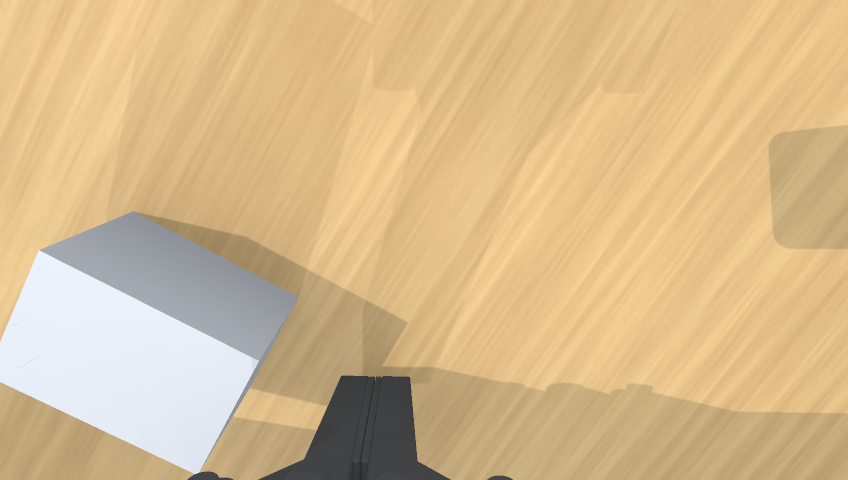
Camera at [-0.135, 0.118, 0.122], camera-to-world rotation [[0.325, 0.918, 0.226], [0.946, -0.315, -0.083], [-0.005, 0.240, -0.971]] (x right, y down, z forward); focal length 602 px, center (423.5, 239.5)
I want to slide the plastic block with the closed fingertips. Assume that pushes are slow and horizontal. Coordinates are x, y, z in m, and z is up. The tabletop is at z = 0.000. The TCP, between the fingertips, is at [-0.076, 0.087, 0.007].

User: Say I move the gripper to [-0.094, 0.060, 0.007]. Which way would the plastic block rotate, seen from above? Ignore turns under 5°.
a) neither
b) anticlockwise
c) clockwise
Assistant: c

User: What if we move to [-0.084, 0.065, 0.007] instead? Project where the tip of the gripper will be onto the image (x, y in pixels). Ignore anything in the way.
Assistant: [268, 410]

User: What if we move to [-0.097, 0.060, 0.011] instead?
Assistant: [215, 371]
